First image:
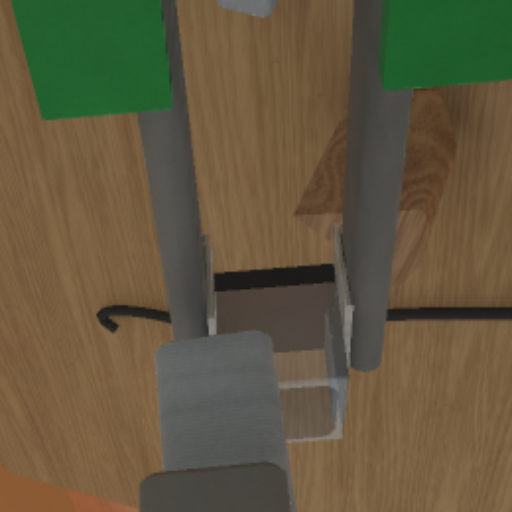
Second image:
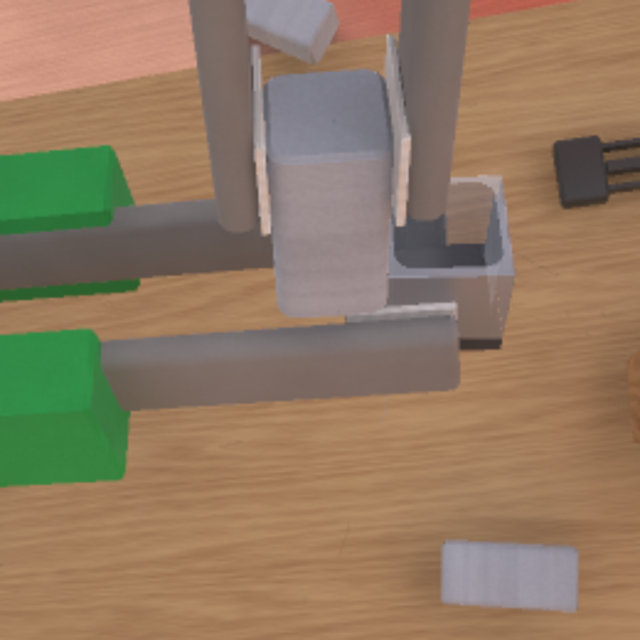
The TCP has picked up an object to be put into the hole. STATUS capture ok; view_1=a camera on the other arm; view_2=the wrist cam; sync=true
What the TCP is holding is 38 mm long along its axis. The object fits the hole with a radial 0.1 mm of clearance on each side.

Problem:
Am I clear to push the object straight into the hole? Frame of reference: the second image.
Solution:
No. Swing the object's rear end 2° towards the camera, pivoting on its tip. Roll it 2° clockwise, as seen from its rear end. Shift the object 19 mm right and 13 mm away from the camera. Then push it straight in.
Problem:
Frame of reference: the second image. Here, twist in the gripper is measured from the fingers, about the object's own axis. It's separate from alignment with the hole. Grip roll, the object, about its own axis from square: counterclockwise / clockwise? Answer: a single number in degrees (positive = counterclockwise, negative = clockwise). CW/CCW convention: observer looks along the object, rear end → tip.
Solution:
0
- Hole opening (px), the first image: [285, 415]
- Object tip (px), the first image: [216, 364]
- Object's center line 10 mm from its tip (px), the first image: [222, 420]
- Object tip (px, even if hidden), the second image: [329, 275]
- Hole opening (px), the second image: [445, 224]
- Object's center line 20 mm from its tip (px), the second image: [328, 195]
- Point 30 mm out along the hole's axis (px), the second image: [459, 102]
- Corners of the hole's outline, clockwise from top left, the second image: [389, 184], [493, 181], [505, 266], [395, 269]
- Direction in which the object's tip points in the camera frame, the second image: [0.08, 0.60, 0.79]
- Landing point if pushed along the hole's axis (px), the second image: [329, 279]
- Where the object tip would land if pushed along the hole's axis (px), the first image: [216, 357]
